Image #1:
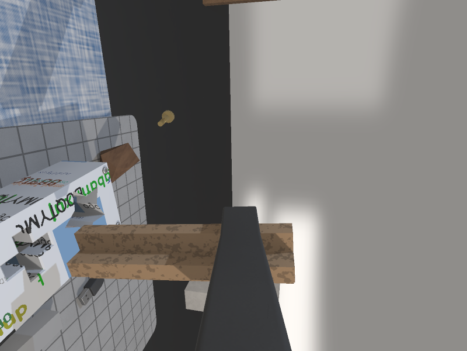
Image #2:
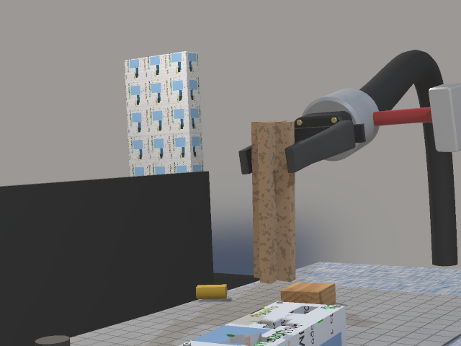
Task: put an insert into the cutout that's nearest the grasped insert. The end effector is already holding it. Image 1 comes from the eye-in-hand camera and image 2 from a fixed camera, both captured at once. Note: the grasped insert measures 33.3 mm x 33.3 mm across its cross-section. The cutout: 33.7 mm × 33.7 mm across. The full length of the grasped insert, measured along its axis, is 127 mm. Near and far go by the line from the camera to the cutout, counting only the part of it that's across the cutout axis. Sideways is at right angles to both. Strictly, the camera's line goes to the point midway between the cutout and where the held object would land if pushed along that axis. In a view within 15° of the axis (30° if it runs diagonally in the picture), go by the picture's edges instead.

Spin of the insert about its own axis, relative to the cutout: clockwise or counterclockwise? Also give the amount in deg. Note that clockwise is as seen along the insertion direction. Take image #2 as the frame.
1° clockwise
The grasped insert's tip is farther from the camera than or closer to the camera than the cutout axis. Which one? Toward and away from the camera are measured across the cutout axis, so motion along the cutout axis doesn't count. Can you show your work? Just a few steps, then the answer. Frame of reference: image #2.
Image #2: tip at [274, 278], cutout at [277, 323]
Image #1: tip at [87, 251], cutout at [29, 254]
Let g be the gap along the axis, d the offset away from image #2's camera, and s the offset to the right in image #2
s ≈ -0.7 mm
In image #2 it looks 35.8 mm out along the axis: 0.97 g + 0.23 d = 35.8
In image #1 it looks -5.8 mm across the axis (down is positive): 0.95 d - 0.33 s = -5.8
Solving: g = 38.4 mm, d = -6.3 mm
Answer: closer
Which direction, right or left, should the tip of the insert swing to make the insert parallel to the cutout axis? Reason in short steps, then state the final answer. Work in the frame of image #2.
Tip at [274, 278]
50 mm back along its center line: [273, 217]
If it were straight, that would be at [272, 216]
The difference has a component of 1.8 px right
At about 1.24 px/mm, that's 1.8 / 1.24 = 1.5 mm
Its back end leans asin(1.5 / 50) = 2° that way, so its tip points left
Answer: right
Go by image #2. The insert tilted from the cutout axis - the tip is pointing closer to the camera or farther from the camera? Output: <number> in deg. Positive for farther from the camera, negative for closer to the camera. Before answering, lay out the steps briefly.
If it were straight, the insert would be seen about 80° from end-on
It's seen about 75° from end-on
Its back end leans 80 - 75 = 5° closer to the camera, so its tip points farther from the camera
Answer: 5
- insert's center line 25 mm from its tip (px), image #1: [123, 252]
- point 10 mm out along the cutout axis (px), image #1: [42, 256]
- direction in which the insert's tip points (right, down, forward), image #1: [-0.99, 0.04, 0.17]
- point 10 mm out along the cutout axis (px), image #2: [276, 311]
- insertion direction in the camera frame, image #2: [0.04, 1.00, 0.02]
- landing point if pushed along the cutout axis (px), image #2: [276, 325]
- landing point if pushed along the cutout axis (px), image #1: [36, 245]
